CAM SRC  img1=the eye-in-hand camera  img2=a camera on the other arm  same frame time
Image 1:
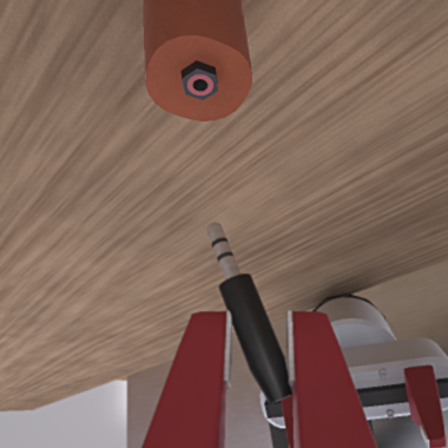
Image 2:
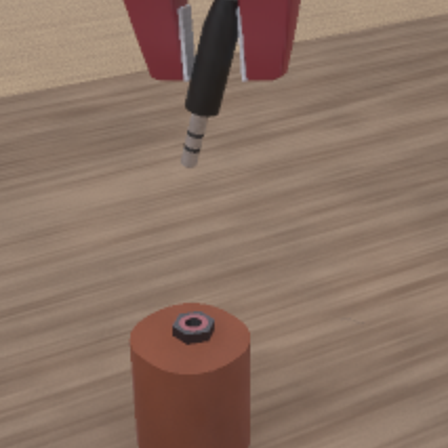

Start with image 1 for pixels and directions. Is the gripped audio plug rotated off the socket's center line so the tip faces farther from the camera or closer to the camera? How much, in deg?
0°
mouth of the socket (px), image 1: (200, 85)
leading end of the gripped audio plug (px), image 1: (212, 225)
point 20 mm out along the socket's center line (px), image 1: (206, 149)
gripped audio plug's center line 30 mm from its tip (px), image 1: (263, 354)
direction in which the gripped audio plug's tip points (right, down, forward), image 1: [-0.36, -0.88, 0.32]
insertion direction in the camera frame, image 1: [-0.12, -0.93, 0.35]
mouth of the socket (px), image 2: (193, 322)
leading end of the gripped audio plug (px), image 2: (188, 165)
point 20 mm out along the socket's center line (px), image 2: (190, 247)
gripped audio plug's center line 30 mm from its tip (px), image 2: (219, 37)
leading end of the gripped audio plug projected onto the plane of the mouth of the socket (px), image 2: (193, 322)
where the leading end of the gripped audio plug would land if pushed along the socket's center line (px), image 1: (200, 85)
